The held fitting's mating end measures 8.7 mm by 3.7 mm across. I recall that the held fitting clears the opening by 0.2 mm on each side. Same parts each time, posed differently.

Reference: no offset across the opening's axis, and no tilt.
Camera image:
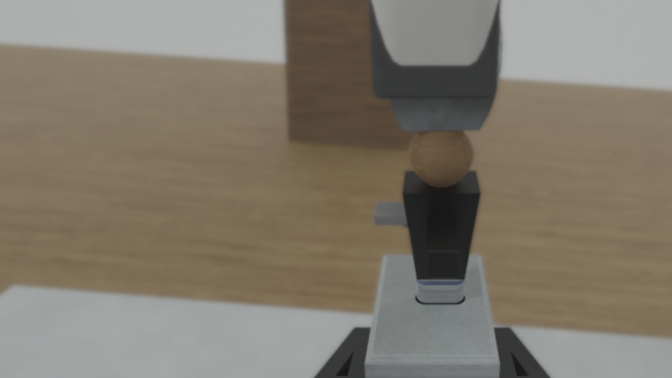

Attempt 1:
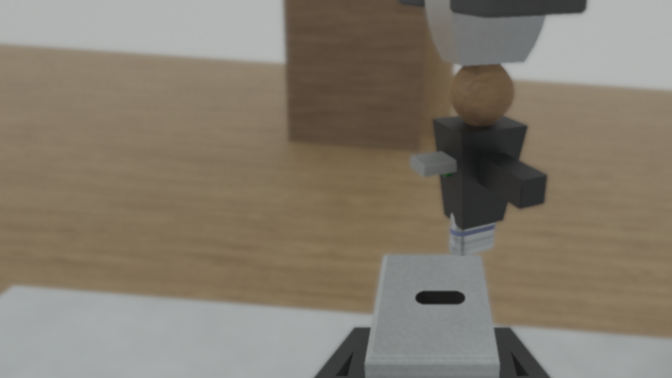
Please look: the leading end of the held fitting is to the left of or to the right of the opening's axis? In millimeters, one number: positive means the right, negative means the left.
5.4

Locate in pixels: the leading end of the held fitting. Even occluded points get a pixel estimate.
(471, 247)

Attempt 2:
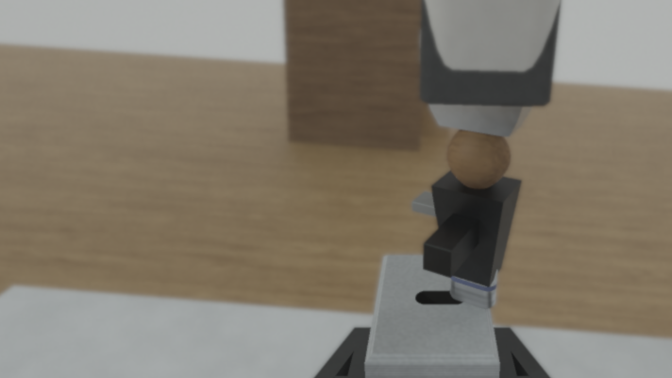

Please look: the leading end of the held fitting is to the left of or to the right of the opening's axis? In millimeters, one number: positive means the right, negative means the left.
5.9

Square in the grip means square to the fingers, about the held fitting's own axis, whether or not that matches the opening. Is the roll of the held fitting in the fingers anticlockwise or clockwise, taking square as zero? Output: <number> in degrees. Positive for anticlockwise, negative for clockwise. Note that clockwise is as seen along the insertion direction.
-28

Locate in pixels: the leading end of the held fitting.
(472, 298)

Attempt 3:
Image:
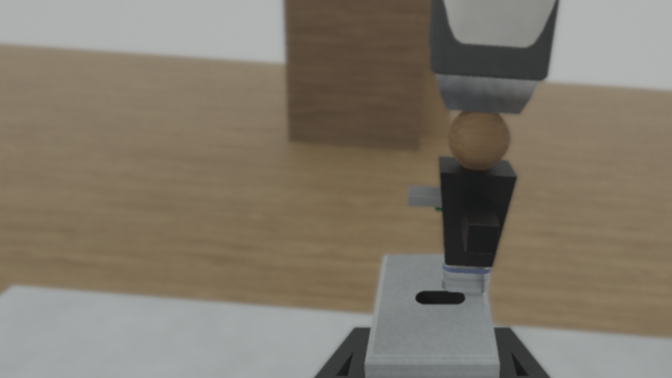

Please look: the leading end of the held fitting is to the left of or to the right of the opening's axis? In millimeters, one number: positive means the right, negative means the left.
4.4

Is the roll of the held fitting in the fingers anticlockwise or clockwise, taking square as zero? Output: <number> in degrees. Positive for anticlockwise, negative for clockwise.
0

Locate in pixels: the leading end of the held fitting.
(464, 287)

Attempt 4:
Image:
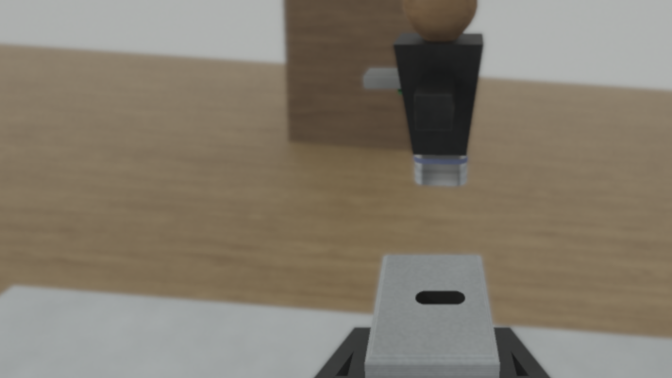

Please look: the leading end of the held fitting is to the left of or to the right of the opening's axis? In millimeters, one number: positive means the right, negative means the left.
0.0

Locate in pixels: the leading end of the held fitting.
(440, 180)
